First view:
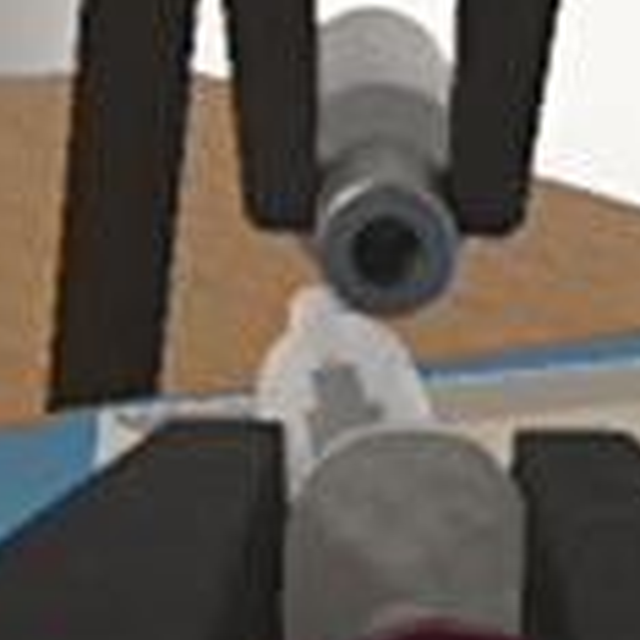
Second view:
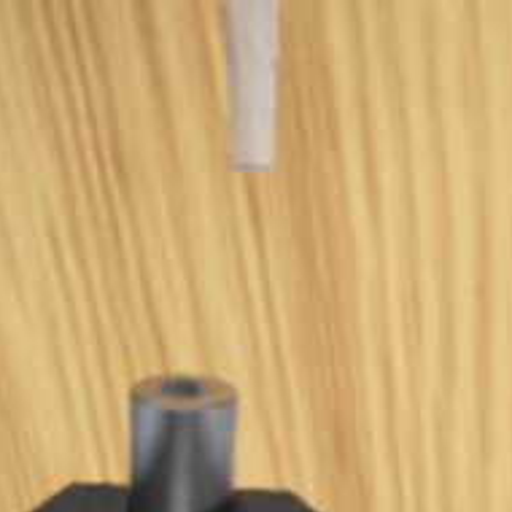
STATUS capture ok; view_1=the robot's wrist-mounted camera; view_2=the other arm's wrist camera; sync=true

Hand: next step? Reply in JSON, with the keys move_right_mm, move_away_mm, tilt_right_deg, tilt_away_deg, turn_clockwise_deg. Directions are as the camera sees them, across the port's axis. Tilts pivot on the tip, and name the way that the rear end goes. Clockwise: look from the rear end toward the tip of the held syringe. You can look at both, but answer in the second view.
{"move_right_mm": -5.6, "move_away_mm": -0.2, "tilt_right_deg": 4, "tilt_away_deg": 0, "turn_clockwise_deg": 0}
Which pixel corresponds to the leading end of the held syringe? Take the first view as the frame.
(316, 314)
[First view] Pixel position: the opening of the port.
(386, 252)
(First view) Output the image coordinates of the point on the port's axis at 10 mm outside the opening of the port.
(389, 279)
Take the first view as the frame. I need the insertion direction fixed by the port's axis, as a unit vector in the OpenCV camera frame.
[-0.03, -0.42, 0.91]
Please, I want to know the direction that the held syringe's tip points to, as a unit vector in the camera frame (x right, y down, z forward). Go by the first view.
[-0.10, -0.42, 0.90]
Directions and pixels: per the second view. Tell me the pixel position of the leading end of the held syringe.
(251, 167)
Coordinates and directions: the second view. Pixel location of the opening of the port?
(184, 388)
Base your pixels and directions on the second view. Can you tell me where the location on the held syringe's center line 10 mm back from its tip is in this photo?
(250, 48)
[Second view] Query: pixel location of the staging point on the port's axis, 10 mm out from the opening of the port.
(188, 290)
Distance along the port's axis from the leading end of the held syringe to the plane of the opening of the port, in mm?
21.6 mm
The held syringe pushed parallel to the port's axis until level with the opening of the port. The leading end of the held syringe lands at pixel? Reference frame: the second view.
(238, 390)
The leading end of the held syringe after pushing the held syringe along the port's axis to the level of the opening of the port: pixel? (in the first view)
(318, 251)
